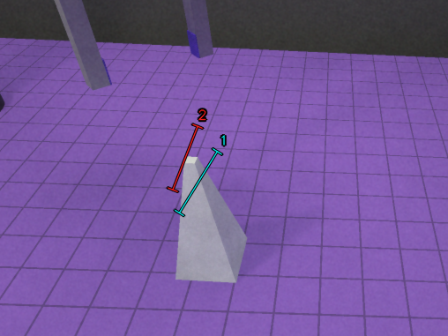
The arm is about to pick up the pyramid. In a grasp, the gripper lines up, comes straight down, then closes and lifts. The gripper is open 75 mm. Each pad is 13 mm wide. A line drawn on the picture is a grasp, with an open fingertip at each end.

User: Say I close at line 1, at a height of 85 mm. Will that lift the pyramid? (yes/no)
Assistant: yes
